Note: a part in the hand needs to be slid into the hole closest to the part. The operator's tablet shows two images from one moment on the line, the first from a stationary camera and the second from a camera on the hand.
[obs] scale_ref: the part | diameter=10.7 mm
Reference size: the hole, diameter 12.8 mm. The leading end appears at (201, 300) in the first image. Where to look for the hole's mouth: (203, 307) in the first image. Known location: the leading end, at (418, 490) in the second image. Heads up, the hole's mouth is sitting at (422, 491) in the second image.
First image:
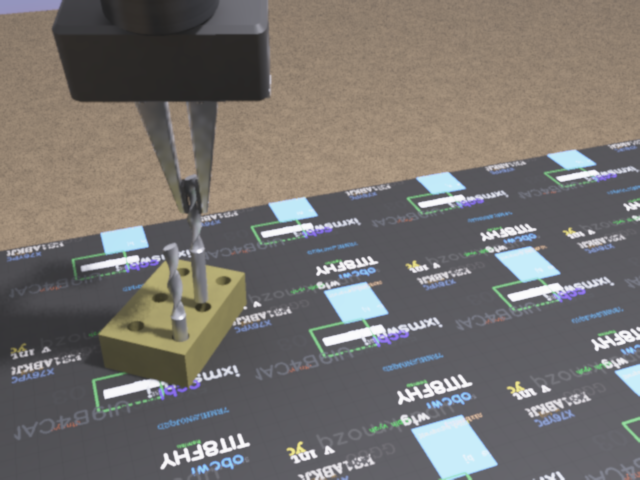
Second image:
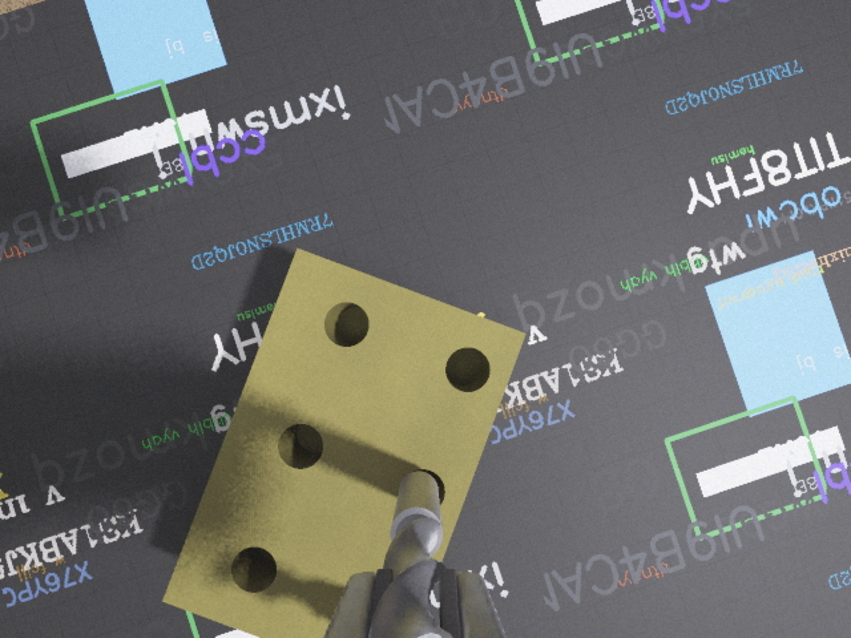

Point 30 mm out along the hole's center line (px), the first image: (200, 275)
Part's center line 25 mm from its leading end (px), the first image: (199, 272)
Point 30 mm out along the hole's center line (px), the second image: (422, 522)
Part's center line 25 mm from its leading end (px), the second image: (417, 510)
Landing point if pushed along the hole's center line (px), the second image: (418, 485)
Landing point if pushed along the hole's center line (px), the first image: (202, 305)
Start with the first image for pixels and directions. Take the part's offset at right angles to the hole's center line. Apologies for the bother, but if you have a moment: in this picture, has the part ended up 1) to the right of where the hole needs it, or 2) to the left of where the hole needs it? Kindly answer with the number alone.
2
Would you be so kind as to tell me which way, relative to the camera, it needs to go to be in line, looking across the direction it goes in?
Toward the camera
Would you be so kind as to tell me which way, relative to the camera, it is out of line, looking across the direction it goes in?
Away from the camera
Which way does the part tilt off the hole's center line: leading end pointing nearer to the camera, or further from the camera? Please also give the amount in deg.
2.5° nearer
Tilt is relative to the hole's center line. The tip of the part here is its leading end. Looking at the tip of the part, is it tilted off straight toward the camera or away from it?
Toward
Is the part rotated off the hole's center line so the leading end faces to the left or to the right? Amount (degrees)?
0.5° left
